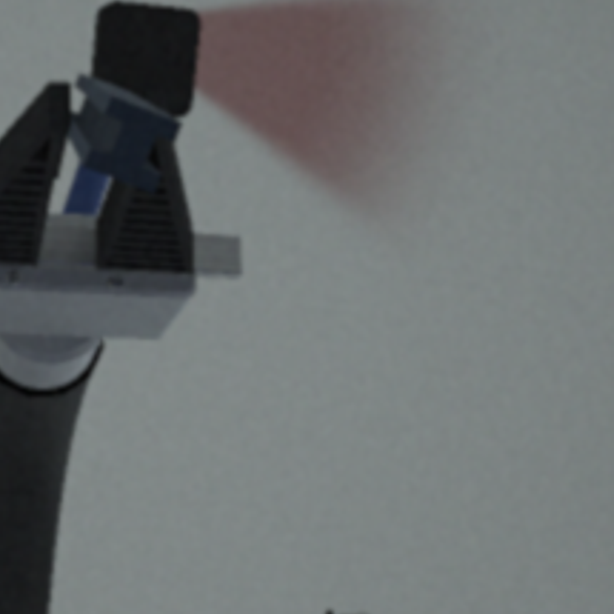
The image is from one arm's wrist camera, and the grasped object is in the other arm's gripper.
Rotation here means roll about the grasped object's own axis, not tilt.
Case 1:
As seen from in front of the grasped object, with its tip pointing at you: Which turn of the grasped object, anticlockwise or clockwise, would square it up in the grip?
anticlockwise
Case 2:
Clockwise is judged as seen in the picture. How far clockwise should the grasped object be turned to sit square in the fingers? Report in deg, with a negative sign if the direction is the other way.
-16
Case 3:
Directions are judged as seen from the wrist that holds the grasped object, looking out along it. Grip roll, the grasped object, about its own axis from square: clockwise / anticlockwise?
anticlockwise
